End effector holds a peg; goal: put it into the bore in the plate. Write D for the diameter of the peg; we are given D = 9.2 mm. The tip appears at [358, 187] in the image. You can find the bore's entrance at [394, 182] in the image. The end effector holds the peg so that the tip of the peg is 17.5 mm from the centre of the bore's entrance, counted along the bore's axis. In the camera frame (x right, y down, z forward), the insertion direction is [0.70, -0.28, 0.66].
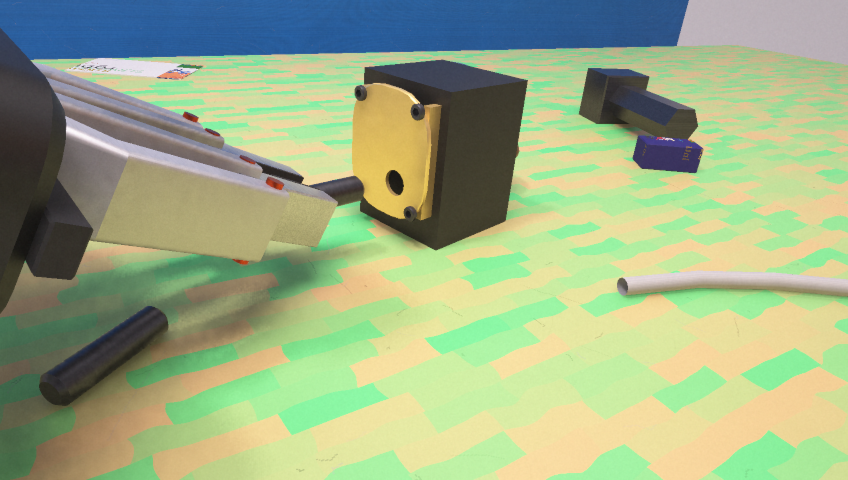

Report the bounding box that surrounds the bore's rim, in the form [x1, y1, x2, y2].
[385, 169, 403, 195]

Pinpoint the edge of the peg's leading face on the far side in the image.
[353, 189]

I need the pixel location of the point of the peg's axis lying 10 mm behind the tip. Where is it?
[335, 193]

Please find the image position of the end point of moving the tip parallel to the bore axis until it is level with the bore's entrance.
[395, 177]

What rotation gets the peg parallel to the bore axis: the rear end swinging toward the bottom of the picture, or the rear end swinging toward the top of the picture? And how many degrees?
down, 2°

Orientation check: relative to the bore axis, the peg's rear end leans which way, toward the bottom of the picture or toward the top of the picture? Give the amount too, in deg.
up, 2°

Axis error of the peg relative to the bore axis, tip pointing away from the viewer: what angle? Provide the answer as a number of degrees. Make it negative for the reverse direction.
-3

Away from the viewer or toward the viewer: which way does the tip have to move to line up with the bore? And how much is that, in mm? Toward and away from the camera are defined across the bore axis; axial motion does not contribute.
away, 1.1 mm
